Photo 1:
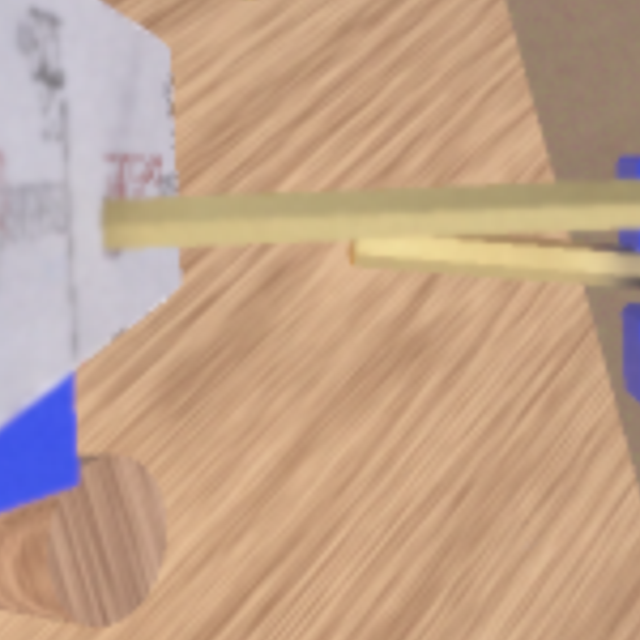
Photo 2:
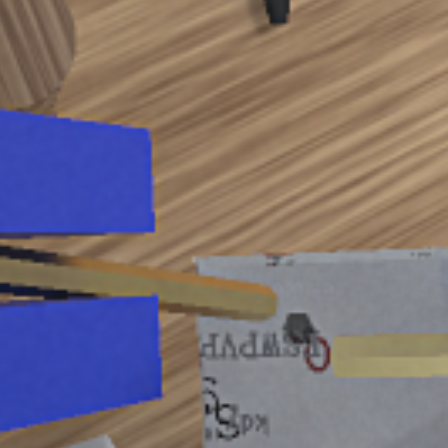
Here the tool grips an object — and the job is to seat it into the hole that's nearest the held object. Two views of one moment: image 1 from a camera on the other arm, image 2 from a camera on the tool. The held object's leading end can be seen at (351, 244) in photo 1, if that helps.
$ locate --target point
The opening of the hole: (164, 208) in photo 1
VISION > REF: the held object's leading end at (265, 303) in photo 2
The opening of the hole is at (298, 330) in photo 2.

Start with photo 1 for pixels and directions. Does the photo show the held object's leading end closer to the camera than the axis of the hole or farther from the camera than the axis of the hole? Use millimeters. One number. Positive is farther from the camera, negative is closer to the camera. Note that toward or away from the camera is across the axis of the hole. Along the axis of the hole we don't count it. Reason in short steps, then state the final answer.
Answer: Photo 1: tip at (351, 244), hole at (164, 208)
Photo 2: tip at (265, 303), hole at (298, 330)
Let g be the gap along the axis, d the offset away from photo 1's camera, and s the offset downward in photo 1
s ≈ 4.7 mm
In photo 1 it looks 19.6 mm out along the axis: 0.99 g + 0.1 d = 19.6
In photo 2 it looks 3.6 mm out along the axis: 0.43 g + 0.89 d - 0.13 s = 3.6
Solving: g = 20.3 mm, d = -5.1 mm
=> -5.1

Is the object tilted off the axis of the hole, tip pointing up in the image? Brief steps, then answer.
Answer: Tip at (351, 244)
30 mm back along its center line: (615, 265)
If it were straight, that would be at (625, 233)
The difference has a component of 32.7 px down in the image
At about 8.98 px/mm, that's 32.7 / 8.98 = 3.6 mm
Its tail end leans asin(3.6 / 30) = 7° that way, so its tip points up in the image
=> yes

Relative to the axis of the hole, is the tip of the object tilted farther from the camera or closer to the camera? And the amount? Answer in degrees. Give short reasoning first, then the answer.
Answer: If it were straight, the object would be seen about 90° from end-on
It's seen about 99° from end-on
Its tail end leans 99 - 90 = 9° farther from the camera, so its tip points closer to the camera
=> closer, 9°

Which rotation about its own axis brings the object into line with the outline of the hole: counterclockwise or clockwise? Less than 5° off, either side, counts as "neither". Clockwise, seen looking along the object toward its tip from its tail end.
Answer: clockwise

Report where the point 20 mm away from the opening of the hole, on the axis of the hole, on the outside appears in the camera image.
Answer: (347, 201)

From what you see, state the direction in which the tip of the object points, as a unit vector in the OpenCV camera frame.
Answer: [-0.96, -0.08, -0.26]

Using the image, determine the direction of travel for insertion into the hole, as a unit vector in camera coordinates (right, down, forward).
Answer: [-0.99, 0.04, -0.11]

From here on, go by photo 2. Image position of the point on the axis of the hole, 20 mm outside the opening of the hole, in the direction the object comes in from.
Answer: (230, 340)

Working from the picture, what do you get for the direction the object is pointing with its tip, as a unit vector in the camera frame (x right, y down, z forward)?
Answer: [0.39, 0.09, 0.92]

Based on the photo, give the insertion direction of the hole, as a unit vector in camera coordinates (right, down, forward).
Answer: [0.25, -0.04, 0.97]

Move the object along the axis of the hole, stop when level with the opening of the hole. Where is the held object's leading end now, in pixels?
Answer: (331, 296)

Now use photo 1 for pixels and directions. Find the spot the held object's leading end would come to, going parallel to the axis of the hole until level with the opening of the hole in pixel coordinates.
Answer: (161, 252)
